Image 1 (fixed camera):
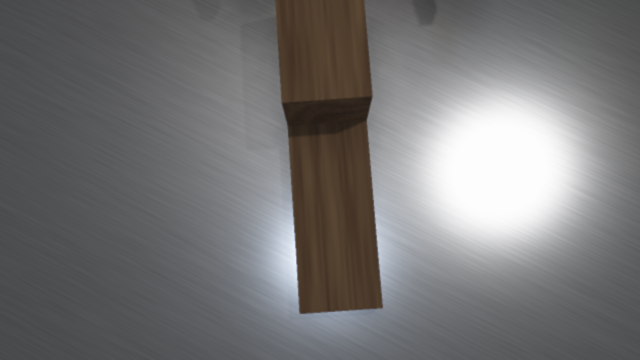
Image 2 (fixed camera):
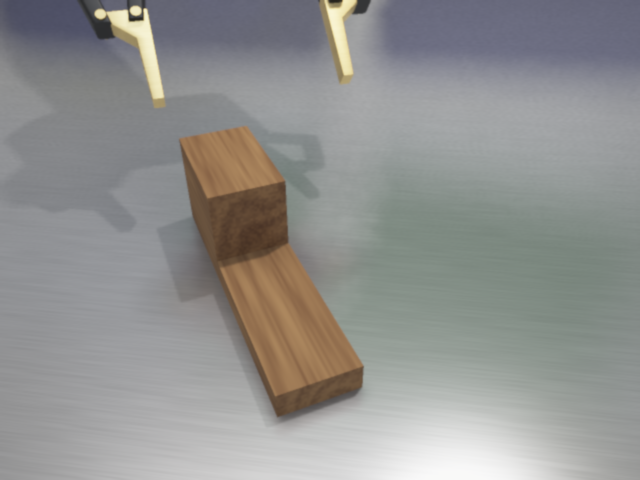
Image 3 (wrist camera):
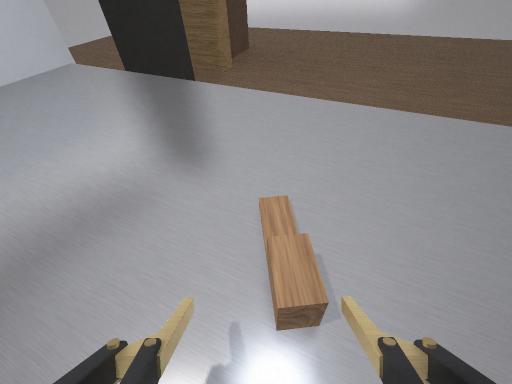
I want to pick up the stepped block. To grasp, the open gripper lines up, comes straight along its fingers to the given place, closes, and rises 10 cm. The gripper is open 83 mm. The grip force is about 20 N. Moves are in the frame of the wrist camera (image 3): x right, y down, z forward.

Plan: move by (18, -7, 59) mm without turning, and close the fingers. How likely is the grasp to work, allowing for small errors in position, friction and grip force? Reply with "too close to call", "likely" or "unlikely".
likely

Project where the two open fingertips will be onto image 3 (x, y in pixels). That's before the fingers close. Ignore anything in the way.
(234, 262) and (337, 260)

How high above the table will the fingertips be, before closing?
21 mm

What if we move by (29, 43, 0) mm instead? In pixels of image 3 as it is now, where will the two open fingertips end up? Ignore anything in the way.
(244, 381) and (393, 382)

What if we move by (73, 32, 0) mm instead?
(323, 362) and (473, 362)

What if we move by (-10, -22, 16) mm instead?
(184, 258) and (316, 256)

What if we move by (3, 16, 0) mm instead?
(199, 333) and (347, 332)

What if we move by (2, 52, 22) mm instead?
(205, 367) and (332, 368)
